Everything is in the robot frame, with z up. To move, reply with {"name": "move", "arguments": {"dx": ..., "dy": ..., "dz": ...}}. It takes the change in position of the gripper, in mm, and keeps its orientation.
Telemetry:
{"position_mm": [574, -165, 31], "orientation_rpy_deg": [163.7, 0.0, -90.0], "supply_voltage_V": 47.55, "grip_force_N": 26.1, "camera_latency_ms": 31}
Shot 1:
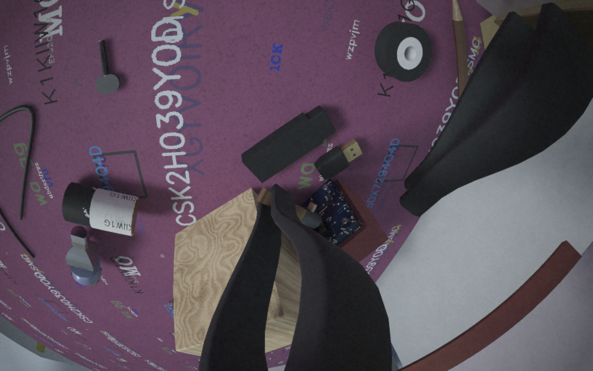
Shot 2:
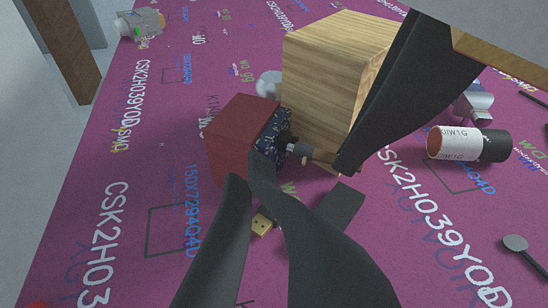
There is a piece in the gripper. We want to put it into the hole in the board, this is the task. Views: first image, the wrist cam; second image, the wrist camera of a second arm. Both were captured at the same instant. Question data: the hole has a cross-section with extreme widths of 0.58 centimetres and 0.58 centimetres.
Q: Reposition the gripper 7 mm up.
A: {"name": "move", "arguments": {"dx": 0, "dy": 0, "dz": 7}}
